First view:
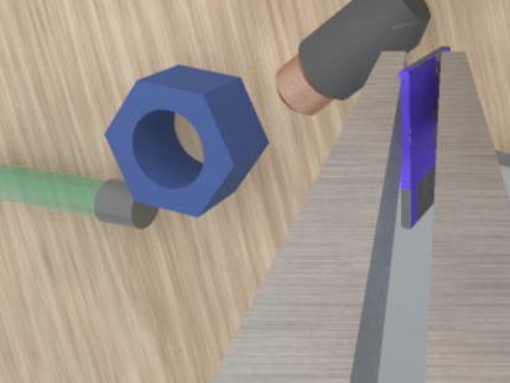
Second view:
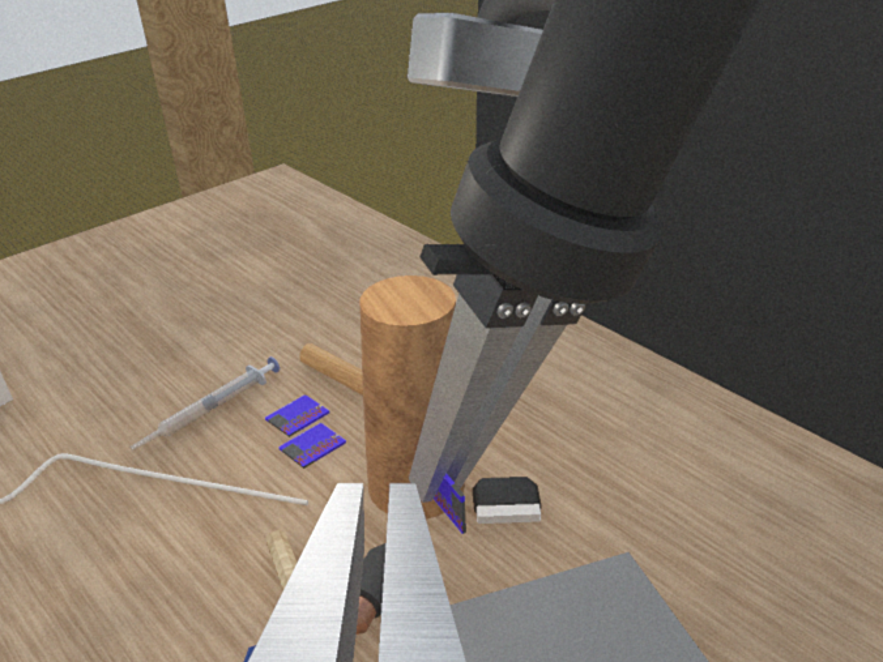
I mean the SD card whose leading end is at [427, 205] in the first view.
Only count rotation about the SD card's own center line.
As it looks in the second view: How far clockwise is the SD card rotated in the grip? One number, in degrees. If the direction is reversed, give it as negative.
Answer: -19
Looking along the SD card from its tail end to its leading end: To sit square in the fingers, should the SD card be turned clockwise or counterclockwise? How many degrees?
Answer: counterclockwise, 19 degrees
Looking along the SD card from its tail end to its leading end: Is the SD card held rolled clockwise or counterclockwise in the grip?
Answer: clockwise
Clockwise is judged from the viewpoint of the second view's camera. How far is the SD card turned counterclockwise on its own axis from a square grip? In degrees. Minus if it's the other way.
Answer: 19
